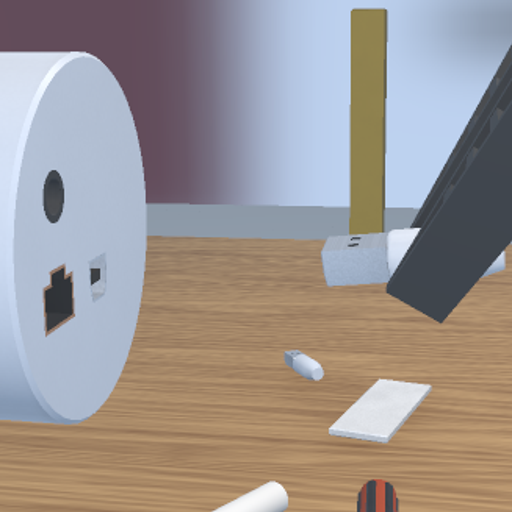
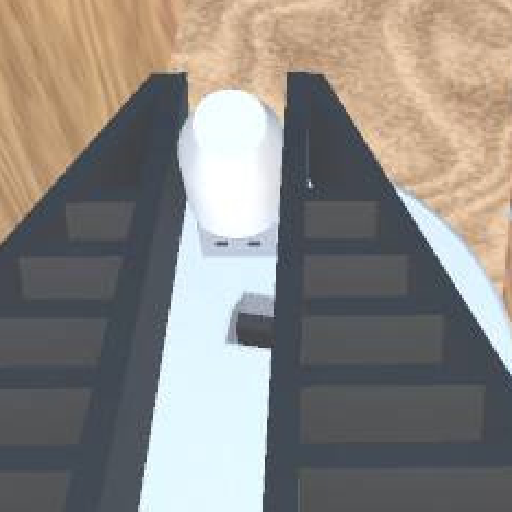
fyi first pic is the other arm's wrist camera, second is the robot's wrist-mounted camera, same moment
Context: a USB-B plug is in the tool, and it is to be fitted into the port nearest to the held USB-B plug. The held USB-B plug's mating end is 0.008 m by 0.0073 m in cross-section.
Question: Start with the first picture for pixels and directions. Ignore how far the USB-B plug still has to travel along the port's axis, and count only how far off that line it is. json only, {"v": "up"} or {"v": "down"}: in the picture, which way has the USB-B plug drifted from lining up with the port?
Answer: {"v": "up"}

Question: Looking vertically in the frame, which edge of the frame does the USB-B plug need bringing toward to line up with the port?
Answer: The bottom edge

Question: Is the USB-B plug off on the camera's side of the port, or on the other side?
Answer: the camera's side

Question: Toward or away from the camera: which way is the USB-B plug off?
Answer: Toward the camera

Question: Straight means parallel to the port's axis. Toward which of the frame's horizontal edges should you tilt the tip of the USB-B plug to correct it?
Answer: Toward the top edge

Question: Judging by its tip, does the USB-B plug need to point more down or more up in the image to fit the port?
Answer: up

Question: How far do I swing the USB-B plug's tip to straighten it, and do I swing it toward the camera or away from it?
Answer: 3.4°, toward the camera

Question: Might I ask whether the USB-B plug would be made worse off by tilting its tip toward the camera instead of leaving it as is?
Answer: No

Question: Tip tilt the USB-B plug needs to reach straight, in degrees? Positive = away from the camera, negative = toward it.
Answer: -3.4°
